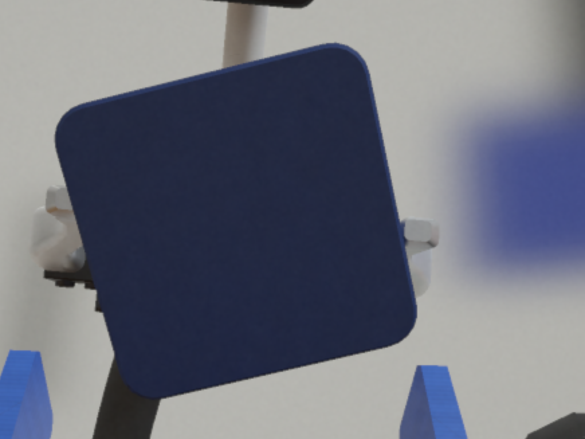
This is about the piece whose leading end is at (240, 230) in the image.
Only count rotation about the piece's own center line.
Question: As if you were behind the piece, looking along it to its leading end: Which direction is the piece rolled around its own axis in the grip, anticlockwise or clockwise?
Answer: Clockwise
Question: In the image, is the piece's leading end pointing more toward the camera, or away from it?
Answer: Toward
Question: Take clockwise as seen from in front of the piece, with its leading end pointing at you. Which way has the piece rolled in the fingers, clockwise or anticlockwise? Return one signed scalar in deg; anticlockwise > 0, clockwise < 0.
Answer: 19
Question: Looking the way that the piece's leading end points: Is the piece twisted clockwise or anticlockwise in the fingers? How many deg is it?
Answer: 19° clockwise
